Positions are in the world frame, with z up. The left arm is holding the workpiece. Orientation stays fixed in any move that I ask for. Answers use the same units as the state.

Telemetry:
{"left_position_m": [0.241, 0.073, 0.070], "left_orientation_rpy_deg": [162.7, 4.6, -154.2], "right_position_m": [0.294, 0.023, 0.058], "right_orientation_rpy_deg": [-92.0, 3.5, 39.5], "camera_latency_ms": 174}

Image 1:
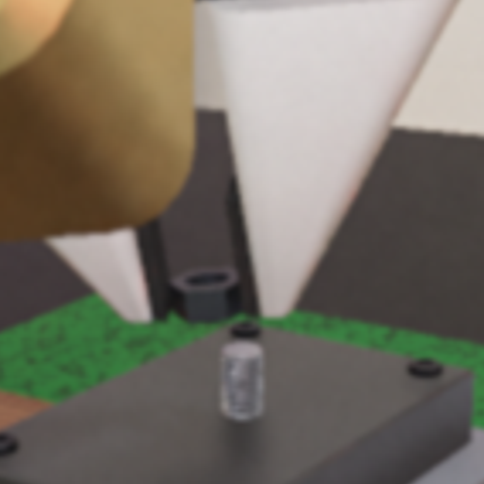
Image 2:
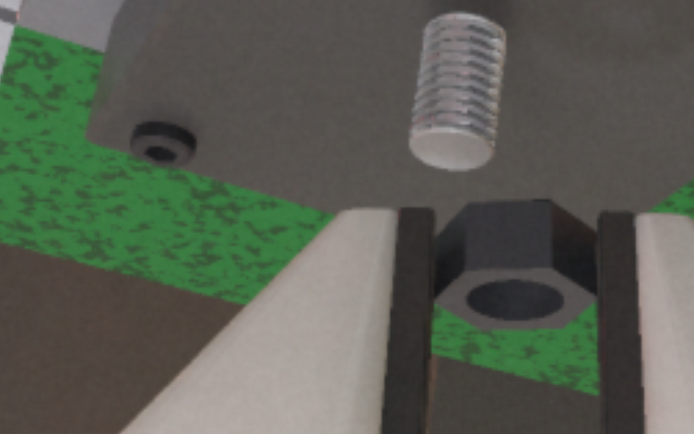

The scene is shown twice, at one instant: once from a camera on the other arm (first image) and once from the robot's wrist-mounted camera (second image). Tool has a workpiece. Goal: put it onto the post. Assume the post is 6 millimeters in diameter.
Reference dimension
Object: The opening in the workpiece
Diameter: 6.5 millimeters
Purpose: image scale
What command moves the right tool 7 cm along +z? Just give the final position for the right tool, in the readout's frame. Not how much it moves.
[0.294, 0.023, 0.128]
